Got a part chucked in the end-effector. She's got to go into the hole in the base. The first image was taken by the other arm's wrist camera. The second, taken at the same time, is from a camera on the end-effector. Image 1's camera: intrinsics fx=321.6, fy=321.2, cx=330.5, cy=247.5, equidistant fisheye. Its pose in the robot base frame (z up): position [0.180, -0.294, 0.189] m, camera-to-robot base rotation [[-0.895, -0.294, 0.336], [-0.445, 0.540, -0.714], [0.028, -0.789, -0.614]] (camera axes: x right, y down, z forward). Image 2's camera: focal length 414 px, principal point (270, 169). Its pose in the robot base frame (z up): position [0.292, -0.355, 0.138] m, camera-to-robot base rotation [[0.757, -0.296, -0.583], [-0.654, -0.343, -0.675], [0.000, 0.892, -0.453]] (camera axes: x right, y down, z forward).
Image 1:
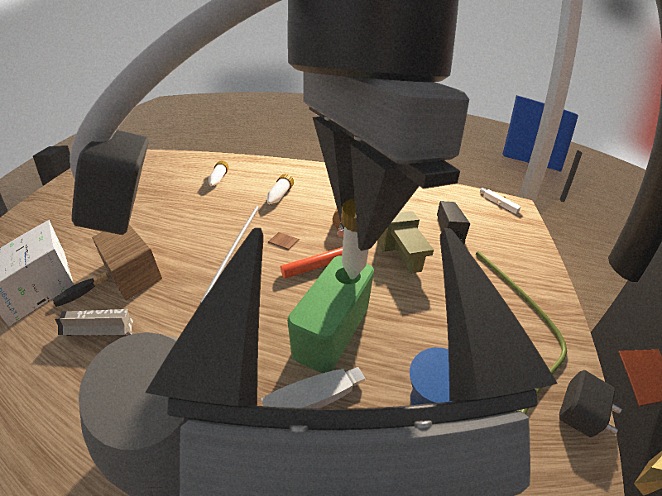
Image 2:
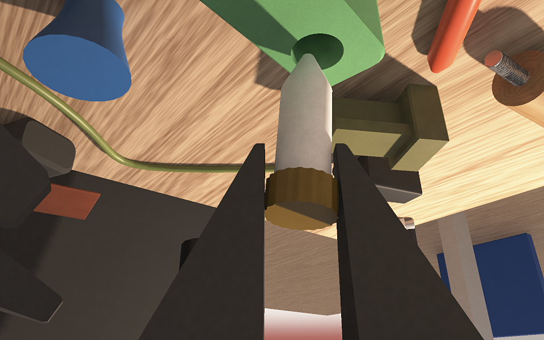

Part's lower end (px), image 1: (352, 277)
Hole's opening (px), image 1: (348, 275)
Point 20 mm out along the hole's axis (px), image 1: (350, 252)
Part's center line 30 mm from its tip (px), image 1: (356, 243)
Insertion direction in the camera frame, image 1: [-0.03, 0.79, 0.61]
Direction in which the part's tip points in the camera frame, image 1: [-0.03, 0.73, 0.68]
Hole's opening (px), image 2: (317, 53)
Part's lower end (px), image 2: (308, 57)
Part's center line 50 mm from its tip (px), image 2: (301, 195)
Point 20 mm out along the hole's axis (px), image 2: (320, 103)
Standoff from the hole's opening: 0.3 mm
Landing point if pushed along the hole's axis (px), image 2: (308, 57)
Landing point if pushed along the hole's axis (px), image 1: (352, 277)

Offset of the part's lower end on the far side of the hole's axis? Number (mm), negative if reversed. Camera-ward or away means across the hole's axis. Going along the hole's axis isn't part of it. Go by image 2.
1.5

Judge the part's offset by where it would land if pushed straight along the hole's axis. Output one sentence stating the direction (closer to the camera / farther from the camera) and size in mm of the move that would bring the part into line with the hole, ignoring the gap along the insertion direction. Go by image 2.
Move it 1.5 mm closer to the camera.

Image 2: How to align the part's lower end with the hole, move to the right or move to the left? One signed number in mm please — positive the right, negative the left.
3.1

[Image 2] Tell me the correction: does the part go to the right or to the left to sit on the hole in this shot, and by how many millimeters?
To the right, 3.1 millimeters

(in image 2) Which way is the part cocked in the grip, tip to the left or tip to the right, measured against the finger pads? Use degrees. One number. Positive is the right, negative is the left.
5

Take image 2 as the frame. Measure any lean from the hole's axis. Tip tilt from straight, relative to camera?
2° away from the camera.

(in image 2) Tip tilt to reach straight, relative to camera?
2° toward the camera.
